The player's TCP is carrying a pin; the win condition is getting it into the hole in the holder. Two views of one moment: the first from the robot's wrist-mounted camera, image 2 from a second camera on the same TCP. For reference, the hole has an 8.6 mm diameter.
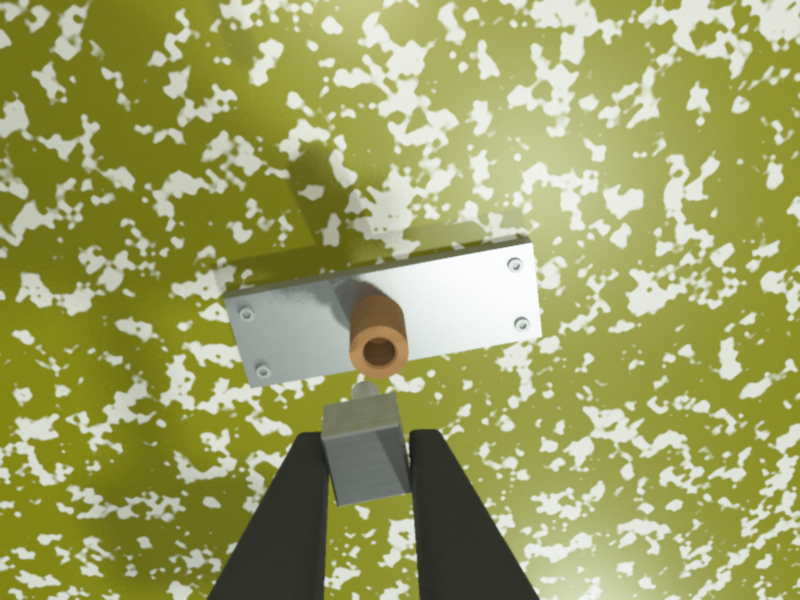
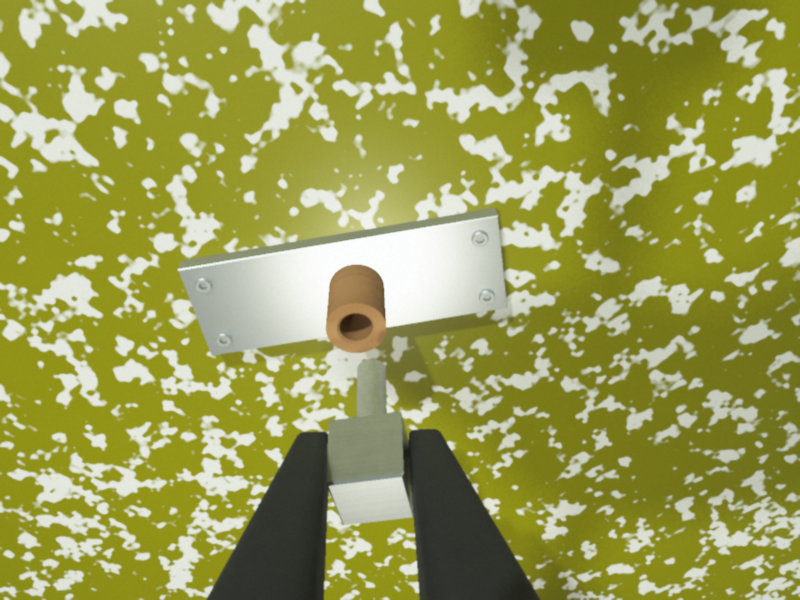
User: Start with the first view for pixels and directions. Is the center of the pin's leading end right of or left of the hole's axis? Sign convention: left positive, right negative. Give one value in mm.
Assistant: 3.8
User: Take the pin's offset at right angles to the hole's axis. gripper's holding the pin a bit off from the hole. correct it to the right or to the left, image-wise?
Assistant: to the right
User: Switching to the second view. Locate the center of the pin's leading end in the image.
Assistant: [371, 367]
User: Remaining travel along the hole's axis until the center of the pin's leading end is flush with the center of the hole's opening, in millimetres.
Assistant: 17.5 mm
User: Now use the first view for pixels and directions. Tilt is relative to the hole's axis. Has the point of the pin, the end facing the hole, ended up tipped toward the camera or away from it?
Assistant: Away from it
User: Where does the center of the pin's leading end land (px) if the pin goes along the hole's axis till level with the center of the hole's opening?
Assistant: [364, 357]
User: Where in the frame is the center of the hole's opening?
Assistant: [379, 352]
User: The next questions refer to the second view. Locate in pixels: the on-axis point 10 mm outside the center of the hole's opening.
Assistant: [355, 352]
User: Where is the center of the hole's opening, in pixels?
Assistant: [356, 328]
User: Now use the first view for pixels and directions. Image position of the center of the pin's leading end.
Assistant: [365, 392]
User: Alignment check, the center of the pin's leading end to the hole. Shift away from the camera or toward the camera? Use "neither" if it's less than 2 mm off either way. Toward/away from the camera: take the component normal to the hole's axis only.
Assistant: neither
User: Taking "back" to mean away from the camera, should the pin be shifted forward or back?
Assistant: forward
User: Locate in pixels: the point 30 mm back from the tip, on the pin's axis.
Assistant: [367, 451]
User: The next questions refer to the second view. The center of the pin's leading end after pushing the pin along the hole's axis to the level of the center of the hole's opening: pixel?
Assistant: [370, 324]
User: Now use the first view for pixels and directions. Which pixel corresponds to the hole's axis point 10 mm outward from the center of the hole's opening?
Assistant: [380, 372]
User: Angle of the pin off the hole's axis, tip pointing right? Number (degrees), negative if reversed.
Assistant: -1
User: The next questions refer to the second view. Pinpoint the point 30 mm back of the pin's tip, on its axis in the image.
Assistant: [371, 475]
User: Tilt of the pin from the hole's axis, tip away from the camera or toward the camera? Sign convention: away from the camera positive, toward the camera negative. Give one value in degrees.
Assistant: -9
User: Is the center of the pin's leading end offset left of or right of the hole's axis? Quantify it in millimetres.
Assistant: Right, 3.7 mm
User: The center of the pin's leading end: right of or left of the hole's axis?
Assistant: Right
